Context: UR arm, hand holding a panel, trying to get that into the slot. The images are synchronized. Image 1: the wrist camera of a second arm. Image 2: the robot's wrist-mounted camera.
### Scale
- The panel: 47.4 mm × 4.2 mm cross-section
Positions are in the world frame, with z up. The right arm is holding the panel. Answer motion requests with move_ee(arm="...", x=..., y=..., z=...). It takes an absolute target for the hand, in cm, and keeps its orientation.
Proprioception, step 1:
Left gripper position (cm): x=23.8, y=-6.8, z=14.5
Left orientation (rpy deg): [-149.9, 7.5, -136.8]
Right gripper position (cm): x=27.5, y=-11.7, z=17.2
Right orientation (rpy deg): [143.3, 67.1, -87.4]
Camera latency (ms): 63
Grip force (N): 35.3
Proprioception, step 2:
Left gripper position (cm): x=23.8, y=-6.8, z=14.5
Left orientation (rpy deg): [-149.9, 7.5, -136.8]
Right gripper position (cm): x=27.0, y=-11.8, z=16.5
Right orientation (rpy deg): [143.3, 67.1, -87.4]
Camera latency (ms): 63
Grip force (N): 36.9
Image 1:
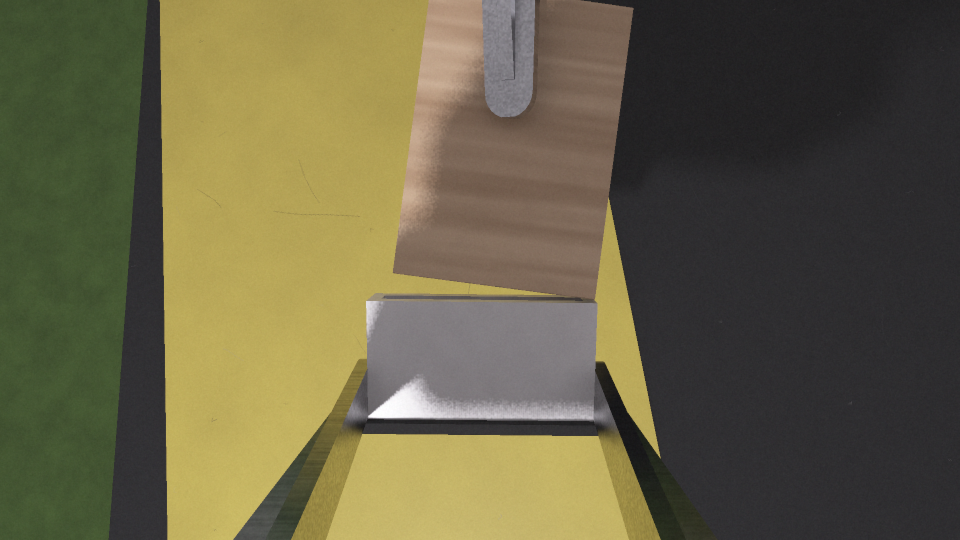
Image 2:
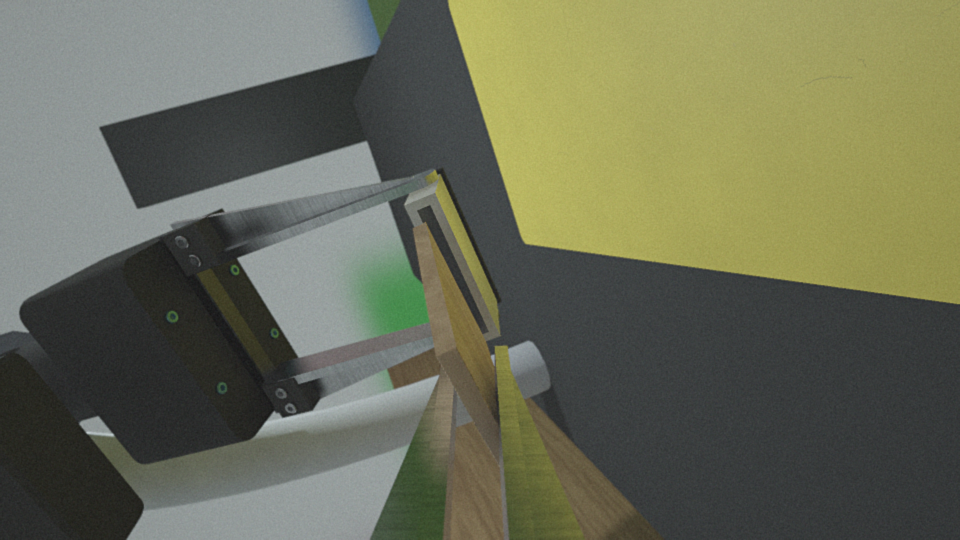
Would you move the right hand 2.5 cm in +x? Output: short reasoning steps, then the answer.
Now at x=27.0, y=-11.8, z=16.5
Move by x=2.5, y=0.0, z=0.0
x: 27.0 + 2.5 = 29.5
y: -11.8 + 0.0 = -11.8
z: 16.5 + 0.0 = 16.5
Final answer: move_ee(arm="right", x=29.5, y=-11.8, z=16.5)
